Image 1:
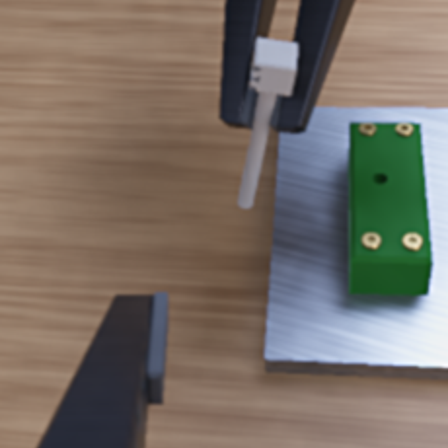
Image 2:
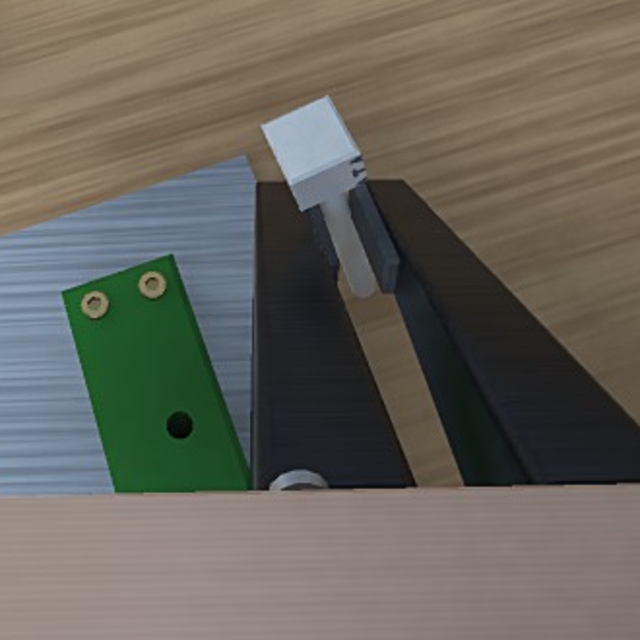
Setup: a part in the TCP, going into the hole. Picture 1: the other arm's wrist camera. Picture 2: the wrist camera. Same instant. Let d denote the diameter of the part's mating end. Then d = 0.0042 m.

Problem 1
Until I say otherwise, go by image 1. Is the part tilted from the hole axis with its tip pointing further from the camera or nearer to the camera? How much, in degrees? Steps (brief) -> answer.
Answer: If it were straight, the part would be seen about 43° from end-on
It's seen about 41° from end-on
Its top leans 43 - 41 = 2° nearer to the camera, so its tip points further from the camera
Final answer: 2 degrees further

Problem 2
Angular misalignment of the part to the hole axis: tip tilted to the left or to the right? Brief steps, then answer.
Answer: Tip at [244, 204]
50 mm back along its center line: [272, 71]
If it were straight, that would be at [234, 63]
The difference has a component of 37.9 px to the right
At about 4.14 px/mm, that's 37.9 / 4.14 = 9.2 mm
Its top leans asin(9.2 / 50) = 11° that way, so its tip points to the left
Final answer: Left

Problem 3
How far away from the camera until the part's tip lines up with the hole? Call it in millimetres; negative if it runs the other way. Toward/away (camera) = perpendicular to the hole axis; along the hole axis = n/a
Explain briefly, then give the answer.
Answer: Image 1: tip at [244, 204], hole at [379, 178]
Image 2: tip at [363, 286], hole at [179, 425]
Let g be the gap along the axis, d the offset away from image 1's camera, and s the offset to the right in image 1
s ≈ -37.8 mm
In image 1 it looks -10.0 mm out along the axis: 0.7 g + 0.71 d + 0.07 s = -10.0
In image 2 it looks 10.4 mm out along the axis: 0.26 g - 0.97 d = 10.4
Solving: g = 0.3 mm, d = -10.6 mm
Final answer: 10.6

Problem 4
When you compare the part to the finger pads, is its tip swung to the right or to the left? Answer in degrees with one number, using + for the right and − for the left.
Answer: -19
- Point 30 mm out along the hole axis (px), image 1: [385, 98]
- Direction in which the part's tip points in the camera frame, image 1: [-0.12, 0.68, 0.73]
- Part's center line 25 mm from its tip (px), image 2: [343, 231]
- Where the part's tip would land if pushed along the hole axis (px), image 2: [363, 287]
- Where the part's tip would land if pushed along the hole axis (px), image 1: [244, 205]
